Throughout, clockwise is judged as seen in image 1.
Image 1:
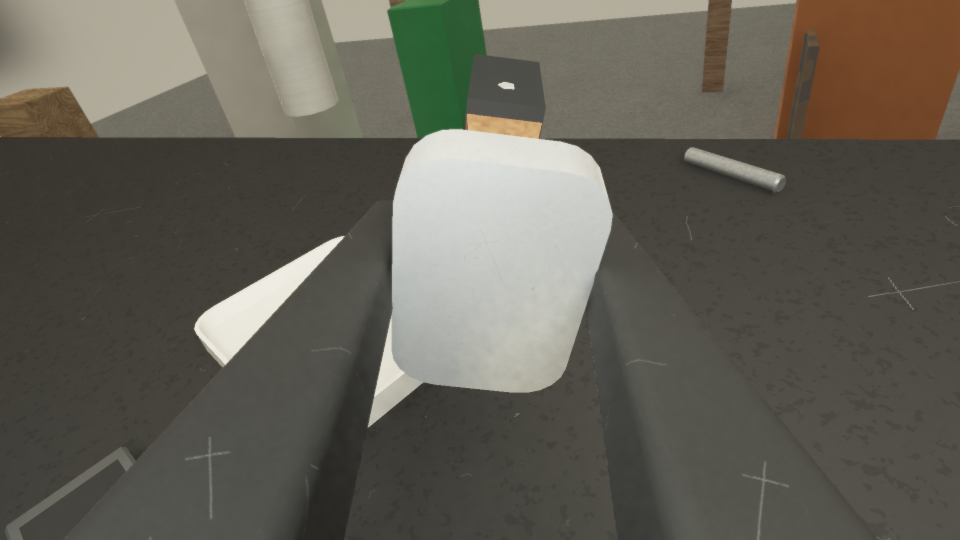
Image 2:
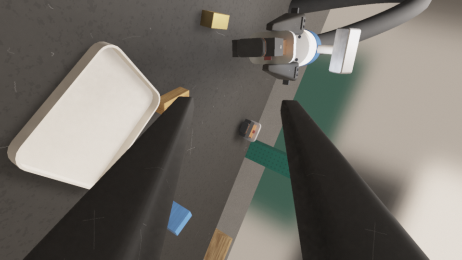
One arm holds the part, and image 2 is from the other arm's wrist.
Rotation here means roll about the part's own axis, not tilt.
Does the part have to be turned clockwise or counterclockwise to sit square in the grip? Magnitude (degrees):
5° counterclockwise
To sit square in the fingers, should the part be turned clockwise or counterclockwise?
Counterclockwise
